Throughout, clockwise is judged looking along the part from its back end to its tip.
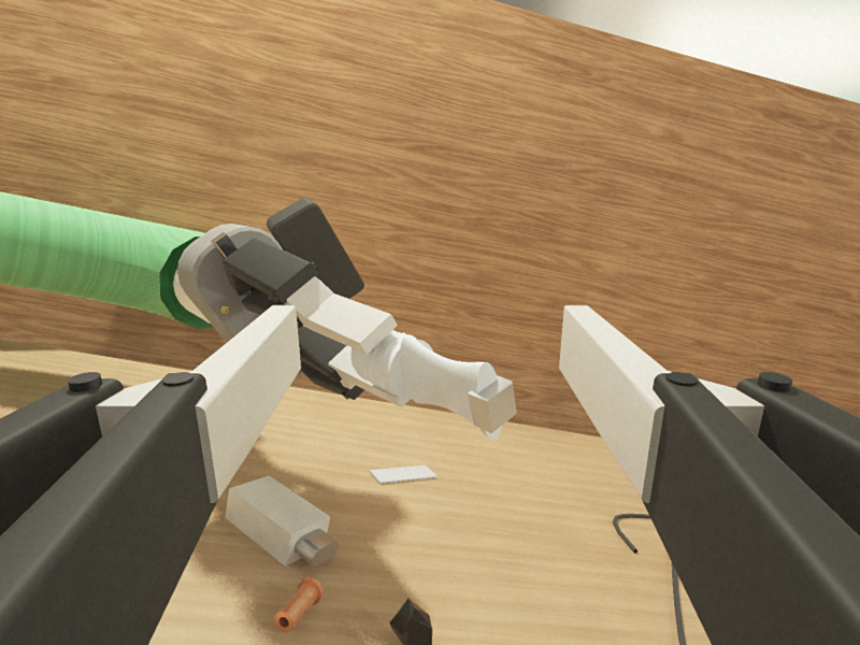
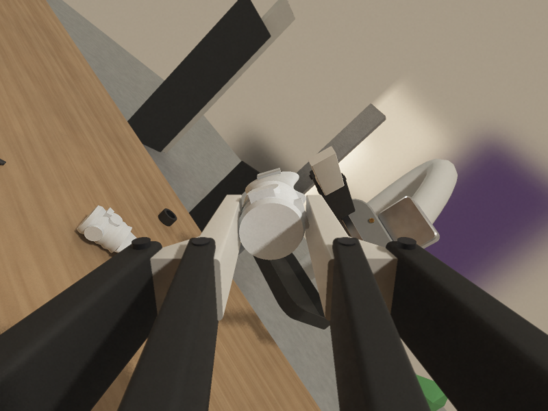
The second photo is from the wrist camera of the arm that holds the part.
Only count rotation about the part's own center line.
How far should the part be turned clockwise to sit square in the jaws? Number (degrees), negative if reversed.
+17

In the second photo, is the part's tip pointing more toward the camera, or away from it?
away
